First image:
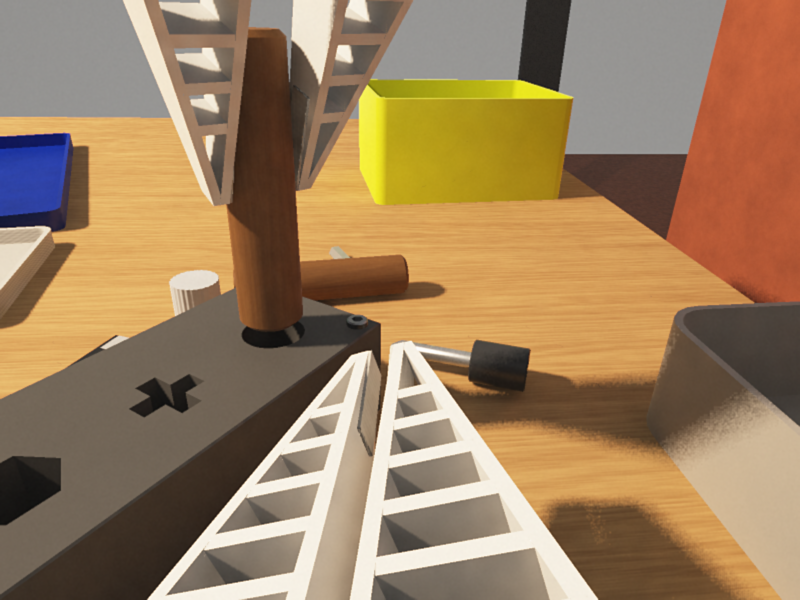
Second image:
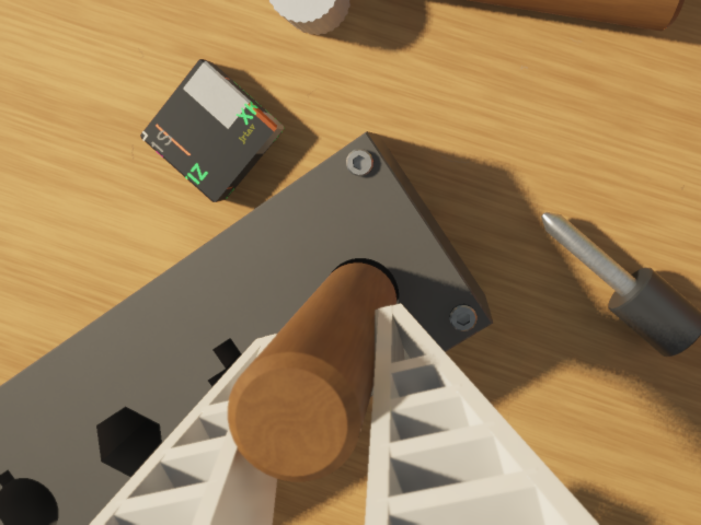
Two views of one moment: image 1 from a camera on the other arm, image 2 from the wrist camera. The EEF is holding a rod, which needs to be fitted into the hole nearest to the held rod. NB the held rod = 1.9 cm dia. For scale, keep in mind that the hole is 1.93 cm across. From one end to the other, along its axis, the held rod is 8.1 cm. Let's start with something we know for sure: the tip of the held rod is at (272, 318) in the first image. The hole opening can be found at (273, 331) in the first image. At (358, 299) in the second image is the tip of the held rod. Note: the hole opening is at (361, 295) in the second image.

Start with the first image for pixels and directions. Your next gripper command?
It's lined up and straight, so guide it straight in.
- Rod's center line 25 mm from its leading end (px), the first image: (265, 242)
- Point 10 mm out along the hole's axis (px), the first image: (270, 303)
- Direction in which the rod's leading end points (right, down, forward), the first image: [-0.02, 0.89, 0.45]
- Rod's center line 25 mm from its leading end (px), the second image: (345, 323)
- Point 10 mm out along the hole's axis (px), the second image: (356, 303)
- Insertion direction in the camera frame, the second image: [0.13, -0.16, 0.98]
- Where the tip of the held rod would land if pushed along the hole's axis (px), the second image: (361, 295)
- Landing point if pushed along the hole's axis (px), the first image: (273, 332)
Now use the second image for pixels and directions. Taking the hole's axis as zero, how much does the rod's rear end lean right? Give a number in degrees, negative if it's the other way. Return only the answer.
0.0
